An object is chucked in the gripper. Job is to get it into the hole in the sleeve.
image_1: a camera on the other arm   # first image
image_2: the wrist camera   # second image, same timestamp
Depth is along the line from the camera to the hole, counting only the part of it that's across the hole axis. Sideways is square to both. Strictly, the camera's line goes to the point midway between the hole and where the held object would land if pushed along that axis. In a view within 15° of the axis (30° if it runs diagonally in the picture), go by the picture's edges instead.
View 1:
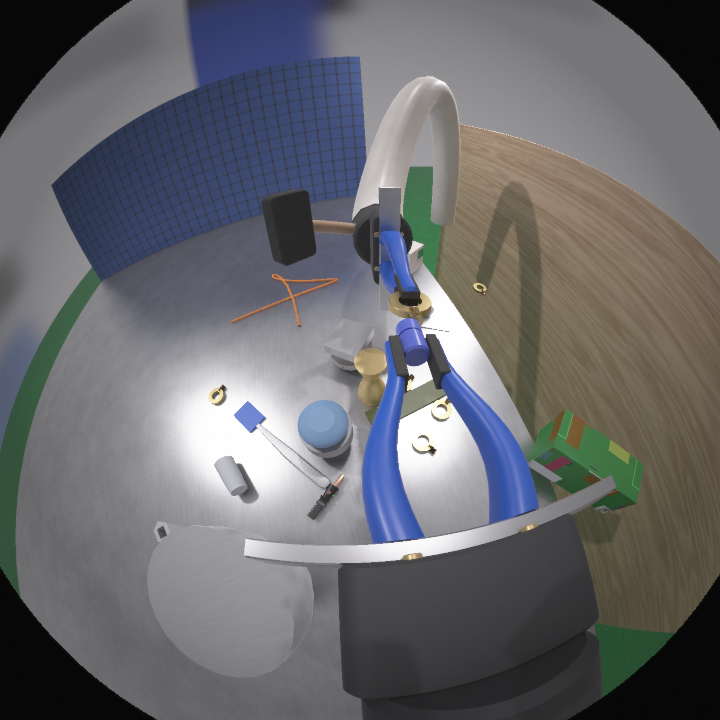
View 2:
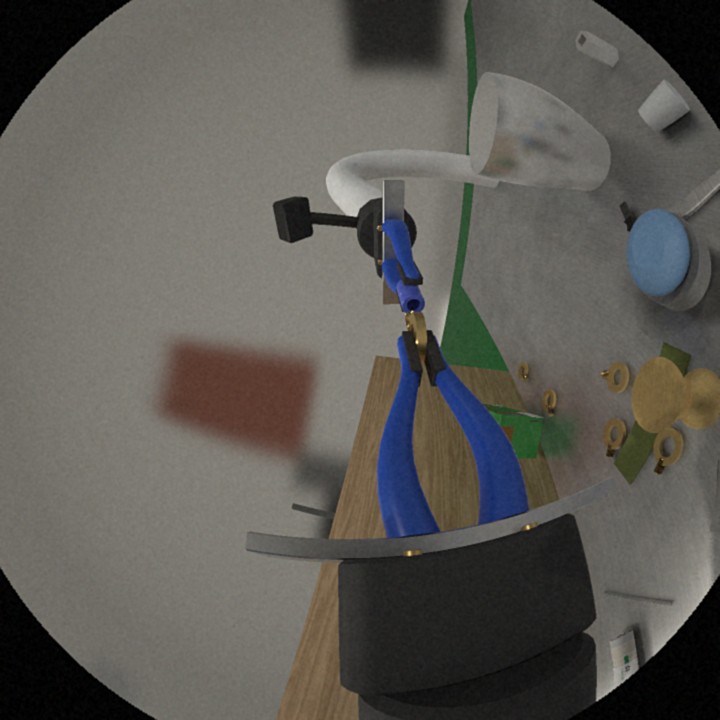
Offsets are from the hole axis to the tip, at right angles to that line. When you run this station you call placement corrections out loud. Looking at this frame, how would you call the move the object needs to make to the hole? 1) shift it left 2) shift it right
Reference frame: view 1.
1
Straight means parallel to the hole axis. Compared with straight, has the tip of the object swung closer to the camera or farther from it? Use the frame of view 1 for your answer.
farther
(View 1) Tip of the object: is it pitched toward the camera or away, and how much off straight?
Away, 2°
